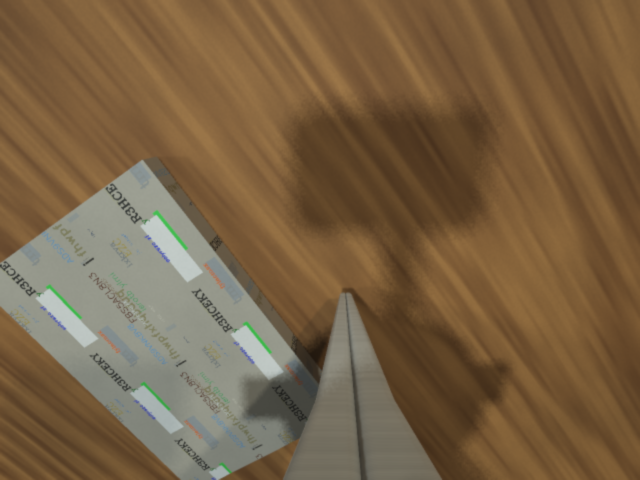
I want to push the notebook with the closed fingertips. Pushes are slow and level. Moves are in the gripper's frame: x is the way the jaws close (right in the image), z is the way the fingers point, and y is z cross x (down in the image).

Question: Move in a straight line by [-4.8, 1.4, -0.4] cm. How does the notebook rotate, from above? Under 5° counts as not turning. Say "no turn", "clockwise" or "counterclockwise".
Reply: no turn
